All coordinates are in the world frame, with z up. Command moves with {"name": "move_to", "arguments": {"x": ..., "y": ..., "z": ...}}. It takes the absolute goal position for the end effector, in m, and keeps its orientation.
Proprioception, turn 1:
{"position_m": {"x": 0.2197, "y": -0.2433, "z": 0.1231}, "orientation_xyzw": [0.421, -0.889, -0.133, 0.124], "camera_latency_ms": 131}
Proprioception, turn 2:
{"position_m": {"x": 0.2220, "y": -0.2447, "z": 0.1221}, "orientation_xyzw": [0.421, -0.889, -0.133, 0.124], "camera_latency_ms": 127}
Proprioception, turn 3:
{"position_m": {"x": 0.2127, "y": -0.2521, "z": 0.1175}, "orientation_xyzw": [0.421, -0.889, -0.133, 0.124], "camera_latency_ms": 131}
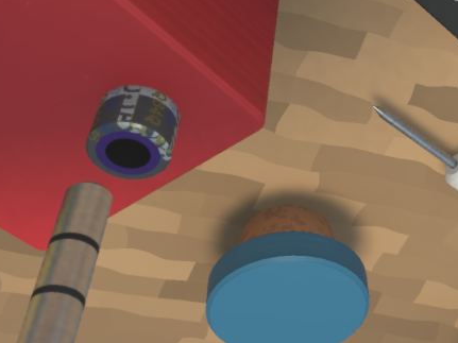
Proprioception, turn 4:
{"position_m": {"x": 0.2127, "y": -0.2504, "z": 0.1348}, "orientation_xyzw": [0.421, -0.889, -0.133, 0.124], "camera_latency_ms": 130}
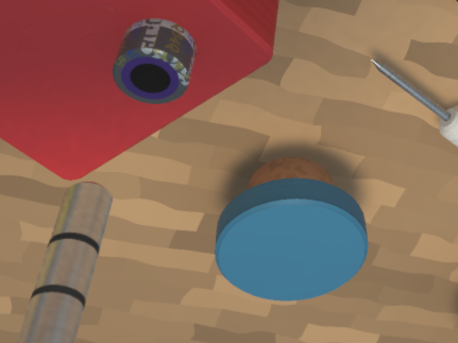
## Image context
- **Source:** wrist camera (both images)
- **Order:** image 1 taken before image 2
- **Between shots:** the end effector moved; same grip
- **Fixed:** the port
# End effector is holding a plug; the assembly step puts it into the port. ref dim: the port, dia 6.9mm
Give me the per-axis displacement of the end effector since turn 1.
{"x": -0.0070, "y": -0.0071, "z": 0.0117}
